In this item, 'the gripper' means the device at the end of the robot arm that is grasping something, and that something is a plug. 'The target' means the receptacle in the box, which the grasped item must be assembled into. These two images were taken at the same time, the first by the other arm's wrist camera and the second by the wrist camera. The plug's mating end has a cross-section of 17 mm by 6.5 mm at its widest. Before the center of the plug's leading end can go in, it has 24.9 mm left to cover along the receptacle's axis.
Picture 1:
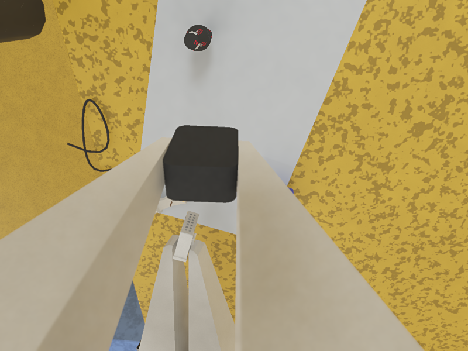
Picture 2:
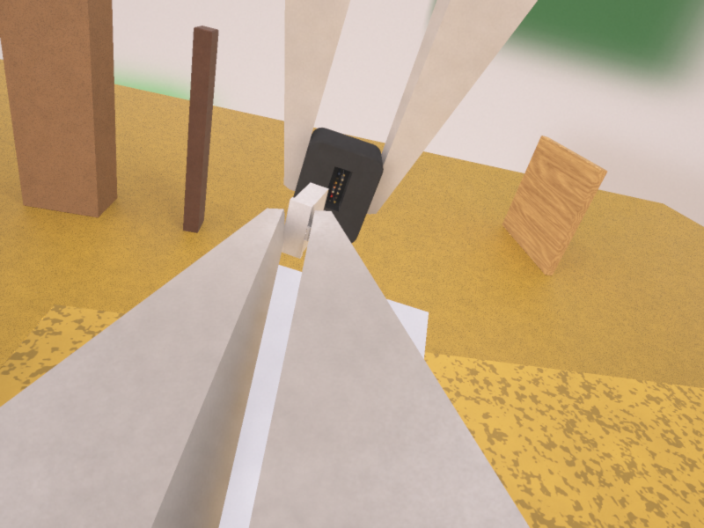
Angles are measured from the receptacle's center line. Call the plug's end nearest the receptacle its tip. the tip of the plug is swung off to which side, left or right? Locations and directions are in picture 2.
right
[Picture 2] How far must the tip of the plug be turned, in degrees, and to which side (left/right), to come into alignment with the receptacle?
14 degrees, left
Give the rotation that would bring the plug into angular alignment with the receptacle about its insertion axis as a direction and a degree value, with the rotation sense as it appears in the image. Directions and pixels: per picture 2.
clockwise 4 deg
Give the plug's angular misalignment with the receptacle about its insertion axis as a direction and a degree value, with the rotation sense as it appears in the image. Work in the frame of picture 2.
anticlockwise 4 deg
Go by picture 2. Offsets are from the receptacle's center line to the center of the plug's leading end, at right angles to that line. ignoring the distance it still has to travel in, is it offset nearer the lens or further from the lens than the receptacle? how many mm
nearer the lens, 2.5 mm
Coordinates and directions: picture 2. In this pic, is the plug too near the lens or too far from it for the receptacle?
Too near
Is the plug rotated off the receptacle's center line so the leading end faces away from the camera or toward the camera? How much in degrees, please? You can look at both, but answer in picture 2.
Away, 2°
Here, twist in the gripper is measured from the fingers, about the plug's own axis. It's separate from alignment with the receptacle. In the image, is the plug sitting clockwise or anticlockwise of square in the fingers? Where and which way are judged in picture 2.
clockwise
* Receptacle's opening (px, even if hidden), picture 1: [204, 181]
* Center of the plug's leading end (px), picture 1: [190, 222]
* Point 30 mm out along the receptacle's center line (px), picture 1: [205, 228]
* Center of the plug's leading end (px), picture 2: [314, 207]
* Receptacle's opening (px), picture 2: [336, 189]
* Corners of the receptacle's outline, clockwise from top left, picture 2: [334, 166], [352, 172], [338, 211], [321, 206]
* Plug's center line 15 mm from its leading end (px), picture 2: [299, 224]
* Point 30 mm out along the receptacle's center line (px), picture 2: [333, 224]
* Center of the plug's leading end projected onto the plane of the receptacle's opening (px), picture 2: [319, 180]
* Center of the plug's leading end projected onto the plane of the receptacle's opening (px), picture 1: [188, 181]
